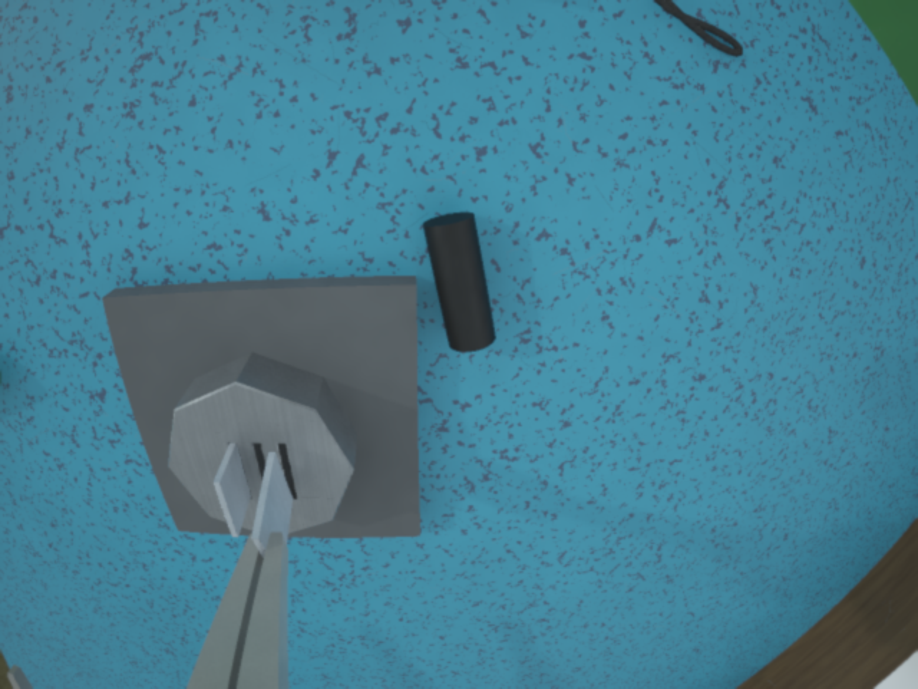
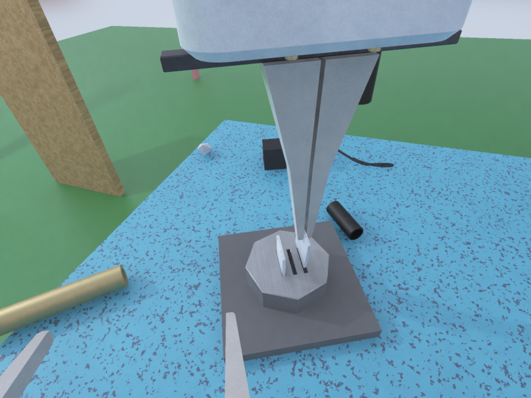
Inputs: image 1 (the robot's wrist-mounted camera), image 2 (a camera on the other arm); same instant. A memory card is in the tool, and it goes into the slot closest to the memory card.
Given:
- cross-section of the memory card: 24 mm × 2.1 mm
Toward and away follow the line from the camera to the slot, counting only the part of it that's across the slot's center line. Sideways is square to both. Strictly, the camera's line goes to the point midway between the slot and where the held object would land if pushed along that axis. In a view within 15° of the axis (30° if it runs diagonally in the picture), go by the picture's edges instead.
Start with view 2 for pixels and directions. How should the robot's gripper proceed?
Tilt the memory card's back end 3.1° left and 9.2° to the far side, pivoting on its leading end. Roll it 2.6° clockwise, as seen from its back end. Shift the memory card 0.0015 m right and 0.0020 m to the near side. Then guide it straight in.
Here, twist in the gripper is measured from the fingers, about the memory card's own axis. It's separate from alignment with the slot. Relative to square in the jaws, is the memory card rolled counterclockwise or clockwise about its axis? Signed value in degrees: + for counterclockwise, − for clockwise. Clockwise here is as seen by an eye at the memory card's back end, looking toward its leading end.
0.0
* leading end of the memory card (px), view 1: (281, 476)
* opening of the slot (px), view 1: (287, 473)
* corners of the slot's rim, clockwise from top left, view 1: (277, 443), (285, 443), (297, 499), (289, 499)
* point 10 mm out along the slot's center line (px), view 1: (282, 493)
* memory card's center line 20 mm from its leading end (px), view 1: (272, 526)
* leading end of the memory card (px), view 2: (300, 254)
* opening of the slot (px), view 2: (302, 259)
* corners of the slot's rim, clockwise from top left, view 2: (296, 247), (300, 247), (307, 272), (304, 272)
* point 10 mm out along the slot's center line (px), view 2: (302, 251)
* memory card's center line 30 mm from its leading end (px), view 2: (304, 233)
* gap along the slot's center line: 0.0044 m
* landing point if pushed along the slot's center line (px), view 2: (300, 257)
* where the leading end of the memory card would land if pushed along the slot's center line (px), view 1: (283, 467)
